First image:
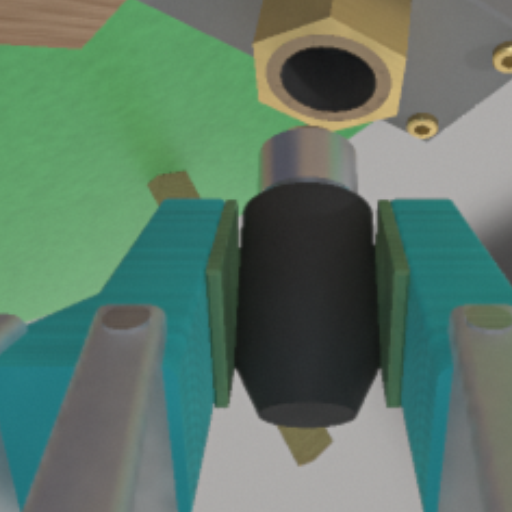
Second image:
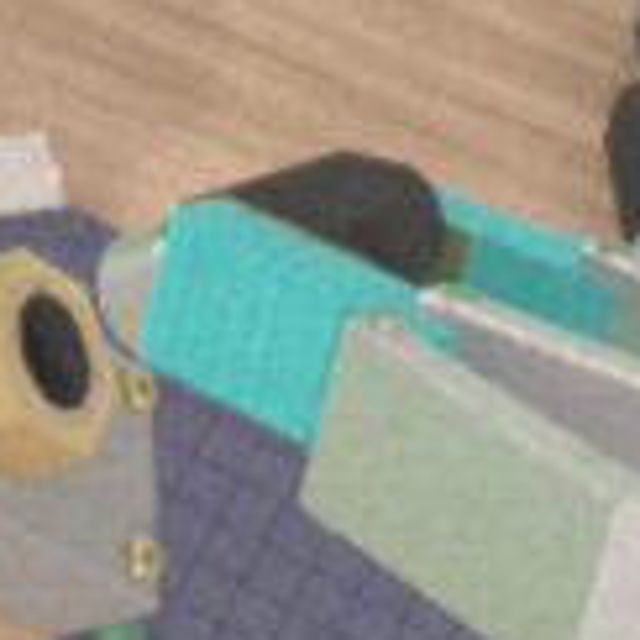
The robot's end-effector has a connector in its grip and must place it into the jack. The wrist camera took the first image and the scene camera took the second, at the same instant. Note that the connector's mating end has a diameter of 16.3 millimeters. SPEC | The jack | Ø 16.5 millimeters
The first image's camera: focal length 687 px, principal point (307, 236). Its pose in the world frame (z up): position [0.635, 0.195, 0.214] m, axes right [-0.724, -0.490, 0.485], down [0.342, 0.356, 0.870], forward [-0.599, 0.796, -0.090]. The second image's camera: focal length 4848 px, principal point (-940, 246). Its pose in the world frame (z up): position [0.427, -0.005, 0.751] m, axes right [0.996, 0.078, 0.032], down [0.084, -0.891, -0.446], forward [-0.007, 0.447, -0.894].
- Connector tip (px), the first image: (307, 146)
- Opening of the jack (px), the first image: (328, 81)
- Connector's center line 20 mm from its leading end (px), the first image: (307, 252)
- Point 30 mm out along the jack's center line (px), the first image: (304, 234)
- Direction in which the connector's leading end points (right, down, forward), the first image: [0.00, -0.87, 0.49]
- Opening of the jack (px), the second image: (54, 351)
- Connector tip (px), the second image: (127, 300)
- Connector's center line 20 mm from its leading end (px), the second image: (249, 264)
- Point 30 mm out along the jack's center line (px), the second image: (251, 290)
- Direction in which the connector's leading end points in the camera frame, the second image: [-0.61, 0.24, 0.76]
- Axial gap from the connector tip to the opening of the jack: 11 mm
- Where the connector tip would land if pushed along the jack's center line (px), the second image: (53, 323)
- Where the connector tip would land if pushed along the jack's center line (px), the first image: (316, 93)

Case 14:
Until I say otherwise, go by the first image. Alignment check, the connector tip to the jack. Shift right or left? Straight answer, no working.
Right

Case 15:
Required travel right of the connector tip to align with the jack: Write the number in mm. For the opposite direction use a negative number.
2

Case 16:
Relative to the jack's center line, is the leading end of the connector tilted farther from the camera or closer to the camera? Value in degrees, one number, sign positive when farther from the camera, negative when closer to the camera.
1

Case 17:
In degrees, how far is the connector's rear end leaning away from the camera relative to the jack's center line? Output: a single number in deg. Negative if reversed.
-1

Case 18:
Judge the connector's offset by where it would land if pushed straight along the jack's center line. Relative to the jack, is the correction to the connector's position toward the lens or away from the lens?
Toward the lens

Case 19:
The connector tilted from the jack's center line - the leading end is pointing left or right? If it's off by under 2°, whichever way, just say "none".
Left

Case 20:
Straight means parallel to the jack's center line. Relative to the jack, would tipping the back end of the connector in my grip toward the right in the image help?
No

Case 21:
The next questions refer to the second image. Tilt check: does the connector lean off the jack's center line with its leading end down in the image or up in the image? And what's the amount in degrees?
1° up
